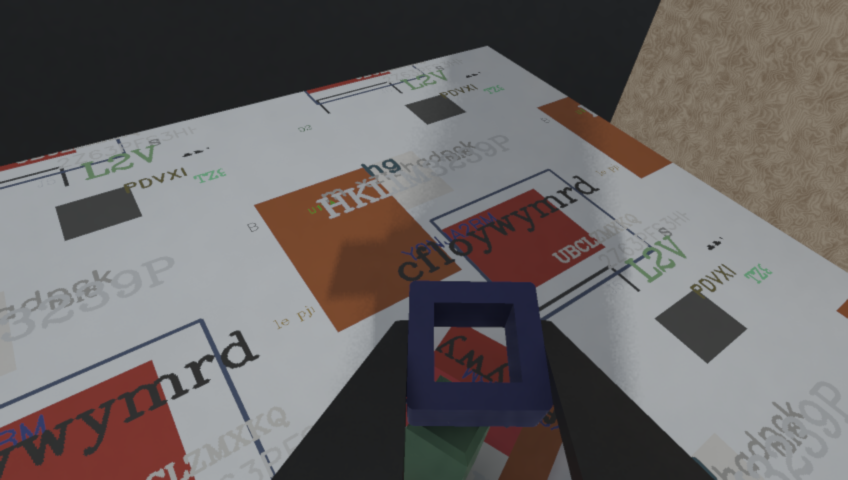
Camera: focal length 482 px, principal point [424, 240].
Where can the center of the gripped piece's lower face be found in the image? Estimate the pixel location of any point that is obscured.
[470, 362]
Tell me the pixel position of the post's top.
[453, 414]
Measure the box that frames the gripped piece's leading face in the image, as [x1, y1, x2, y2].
[407, 306, 539, 427]
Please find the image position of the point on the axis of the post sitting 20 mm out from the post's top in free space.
[464, 379]
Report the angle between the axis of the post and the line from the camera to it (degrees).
25°
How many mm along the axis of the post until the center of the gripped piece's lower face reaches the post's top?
5.4 mm
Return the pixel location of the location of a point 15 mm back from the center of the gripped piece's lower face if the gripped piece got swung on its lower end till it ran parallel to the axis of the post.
[478, 333]
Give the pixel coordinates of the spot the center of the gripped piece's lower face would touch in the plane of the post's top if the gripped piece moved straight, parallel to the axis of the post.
[467, 371]
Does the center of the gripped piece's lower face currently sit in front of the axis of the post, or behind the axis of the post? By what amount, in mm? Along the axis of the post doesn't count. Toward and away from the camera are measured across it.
behind, 13.9 mm
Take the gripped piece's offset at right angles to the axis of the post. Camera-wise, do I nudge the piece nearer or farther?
nearer
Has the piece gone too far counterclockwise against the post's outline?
Yes
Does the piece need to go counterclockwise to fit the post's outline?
No
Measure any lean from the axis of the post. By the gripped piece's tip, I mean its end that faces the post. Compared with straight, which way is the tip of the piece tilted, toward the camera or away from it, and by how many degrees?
Away from the camera, 10°
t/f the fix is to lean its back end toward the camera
false
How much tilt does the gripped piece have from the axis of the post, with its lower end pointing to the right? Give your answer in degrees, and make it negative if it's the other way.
0
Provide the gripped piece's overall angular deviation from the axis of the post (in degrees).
10°
